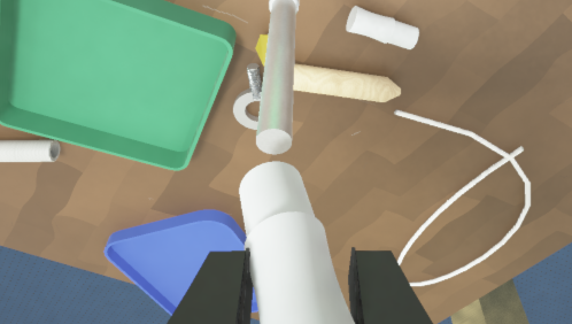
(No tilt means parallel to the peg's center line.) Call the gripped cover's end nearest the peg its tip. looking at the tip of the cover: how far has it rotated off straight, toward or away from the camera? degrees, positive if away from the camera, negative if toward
+10.8°
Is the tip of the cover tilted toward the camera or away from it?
away
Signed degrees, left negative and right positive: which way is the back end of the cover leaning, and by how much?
+12.5°
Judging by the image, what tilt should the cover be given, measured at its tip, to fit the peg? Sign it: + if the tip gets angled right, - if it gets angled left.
12.5°
